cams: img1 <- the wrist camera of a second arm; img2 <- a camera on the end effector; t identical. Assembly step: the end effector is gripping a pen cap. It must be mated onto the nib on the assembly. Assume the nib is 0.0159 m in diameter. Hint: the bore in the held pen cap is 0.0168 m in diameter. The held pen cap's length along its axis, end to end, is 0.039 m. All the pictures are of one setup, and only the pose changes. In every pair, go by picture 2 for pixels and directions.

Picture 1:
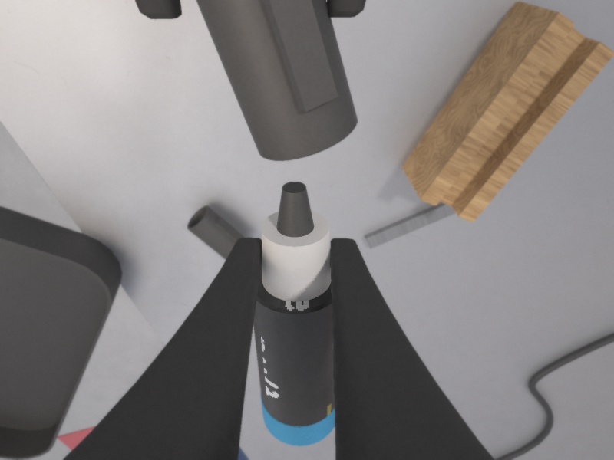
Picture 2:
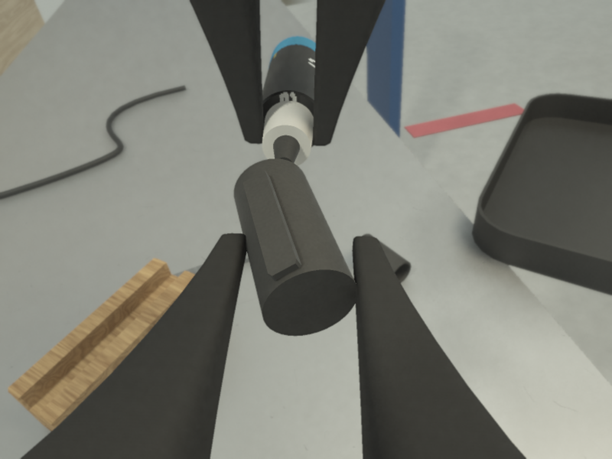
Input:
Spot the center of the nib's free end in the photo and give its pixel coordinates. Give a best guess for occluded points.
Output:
[284, 164]

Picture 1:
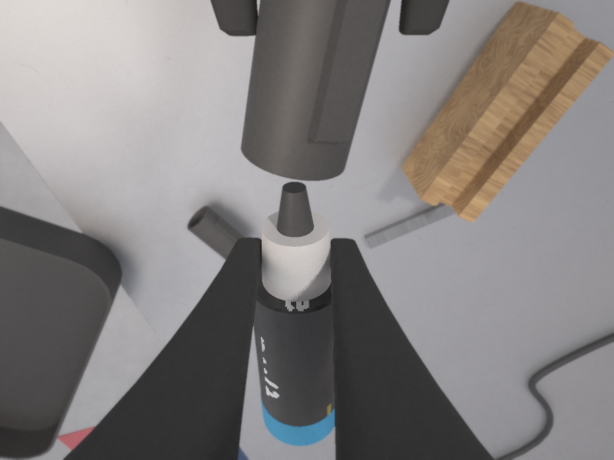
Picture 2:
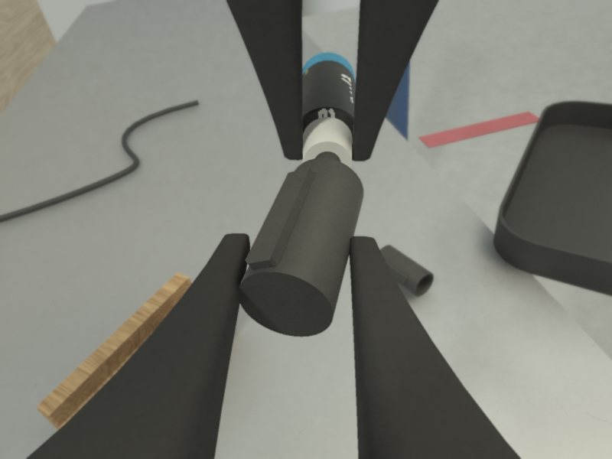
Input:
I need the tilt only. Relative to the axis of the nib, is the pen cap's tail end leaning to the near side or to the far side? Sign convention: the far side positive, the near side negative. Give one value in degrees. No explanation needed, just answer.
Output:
2
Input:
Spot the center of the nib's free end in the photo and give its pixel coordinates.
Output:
[327, 180]

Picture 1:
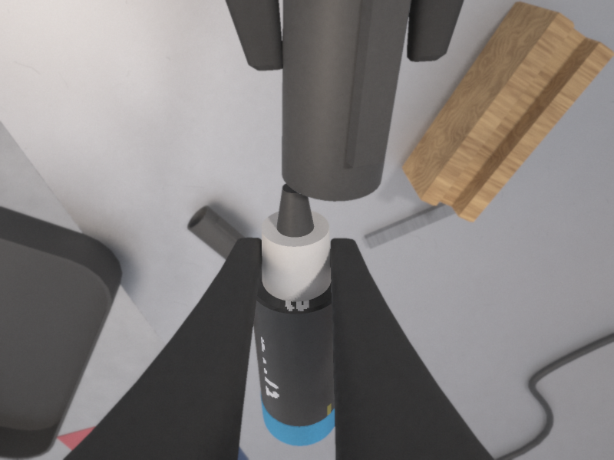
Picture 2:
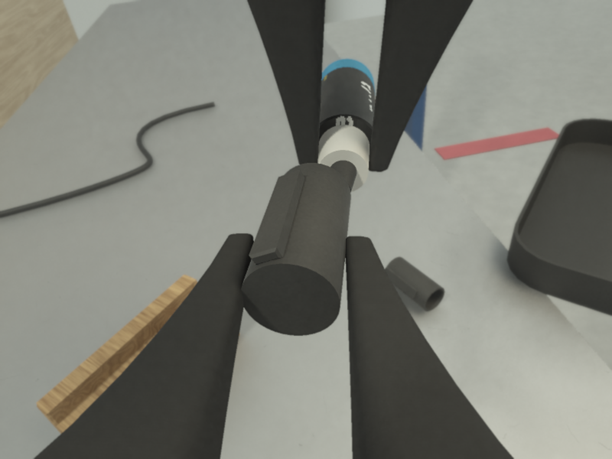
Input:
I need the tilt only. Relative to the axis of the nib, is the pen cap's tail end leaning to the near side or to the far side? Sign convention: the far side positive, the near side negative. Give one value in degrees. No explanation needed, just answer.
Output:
-2
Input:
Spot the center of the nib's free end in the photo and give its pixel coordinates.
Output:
[342, 190]

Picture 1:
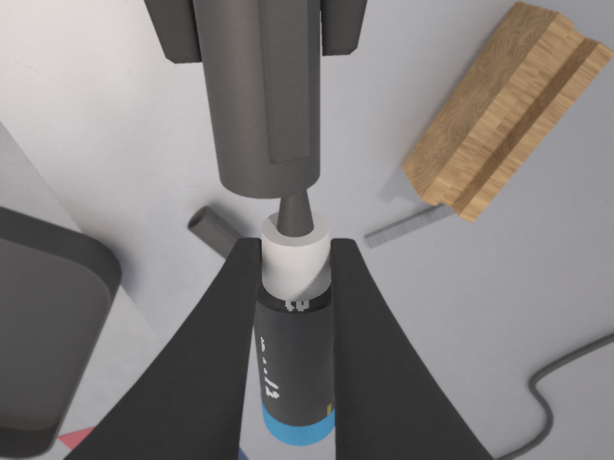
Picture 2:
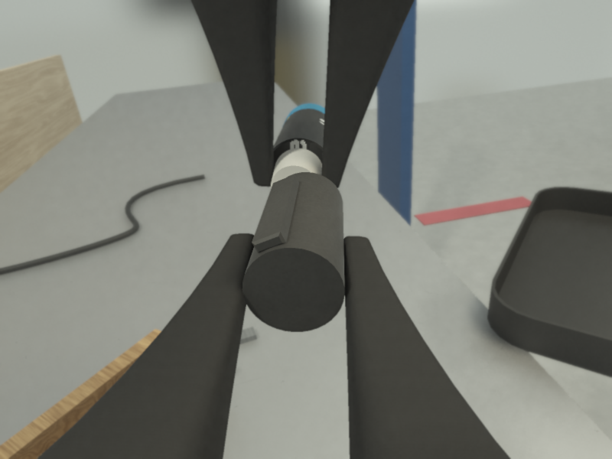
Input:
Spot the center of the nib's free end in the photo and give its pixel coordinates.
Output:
[291, 201]

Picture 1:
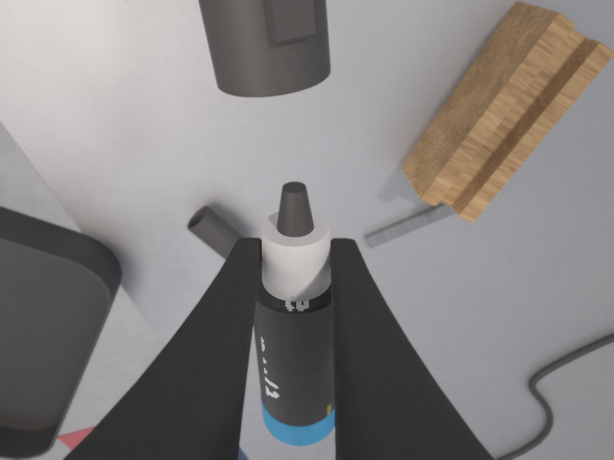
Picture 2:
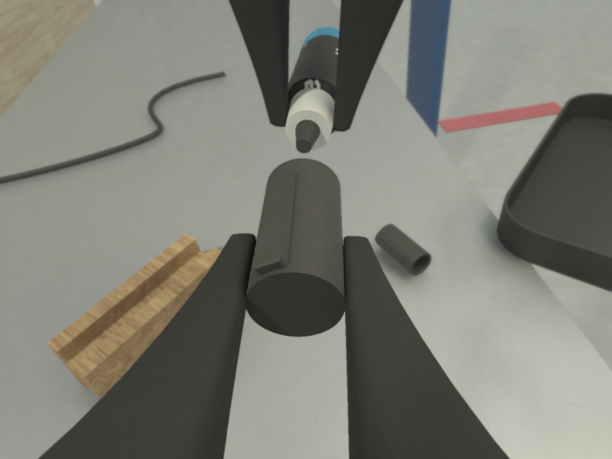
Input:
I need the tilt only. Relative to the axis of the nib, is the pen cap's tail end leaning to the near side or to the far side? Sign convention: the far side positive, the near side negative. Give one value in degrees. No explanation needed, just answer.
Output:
-2
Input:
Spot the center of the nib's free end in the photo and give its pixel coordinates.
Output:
[303, 146]
